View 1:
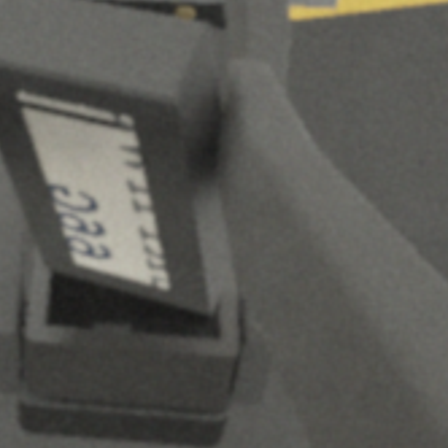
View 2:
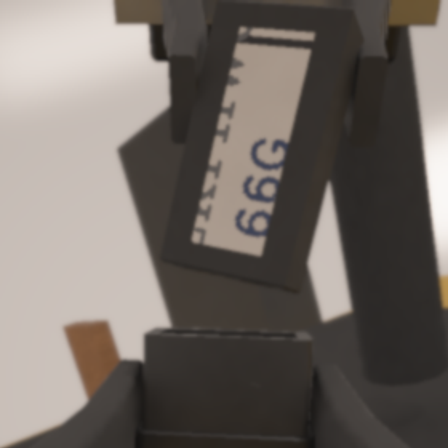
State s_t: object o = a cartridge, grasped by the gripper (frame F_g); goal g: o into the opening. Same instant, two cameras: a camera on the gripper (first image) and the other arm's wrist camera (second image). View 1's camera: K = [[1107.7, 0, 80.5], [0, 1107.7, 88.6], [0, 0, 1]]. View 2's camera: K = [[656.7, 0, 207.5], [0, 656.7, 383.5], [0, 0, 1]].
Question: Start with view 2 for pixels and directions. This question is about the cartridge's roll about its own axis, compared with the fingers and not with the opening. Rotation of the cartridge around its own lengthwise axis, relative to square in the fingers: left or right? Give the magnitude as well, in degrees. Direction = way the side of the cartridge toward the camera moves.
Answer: left, 18°
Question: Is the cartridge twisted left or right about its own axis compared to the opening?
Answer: left
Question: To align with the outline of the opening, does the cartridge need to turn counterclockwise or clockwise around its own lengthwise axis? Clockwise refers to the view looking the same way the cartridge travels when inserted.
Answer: counterclockwise
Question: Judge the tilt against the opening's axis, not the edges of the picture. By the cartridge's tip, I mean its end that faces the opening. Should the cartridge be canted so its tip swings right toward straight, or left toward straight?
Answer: Right
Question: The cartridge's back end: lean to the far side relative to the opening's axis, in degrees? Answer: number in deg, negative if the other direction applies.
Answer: 2
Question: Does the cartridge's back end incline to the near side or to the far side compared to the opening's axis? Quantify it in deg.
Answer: far side, 2°
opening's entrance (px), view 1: (134, 296)
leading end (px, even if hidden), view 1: (140, 258)
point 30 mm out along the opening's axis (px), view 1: (149, 184)
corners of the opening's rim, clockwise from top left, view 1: (51, 255), (219, 268), (220, 339), (44, 325)
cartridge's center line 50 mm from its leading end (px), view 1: (85, 39)
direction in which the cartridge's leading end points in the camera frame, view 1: [0.17, 0.62, 0.77]
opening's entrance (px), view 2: (229, 333)
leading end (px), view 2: (230, 278)
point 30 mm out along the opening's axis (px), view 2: (234, 179)
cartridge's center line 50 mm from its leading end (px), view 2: (291, 18)
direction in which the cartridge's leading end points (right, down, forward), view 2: [-0.23, 0.96, 0.13]
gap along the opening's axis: 11.0 mm
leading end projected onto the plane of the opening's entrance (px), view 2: (228, 333)
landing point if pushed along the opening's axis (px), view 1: (135, 295)
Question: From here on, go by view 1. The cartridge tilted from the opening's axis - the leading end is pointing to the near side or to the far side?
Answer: far side
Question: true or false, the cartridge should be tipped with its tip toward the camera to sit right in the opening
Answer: true
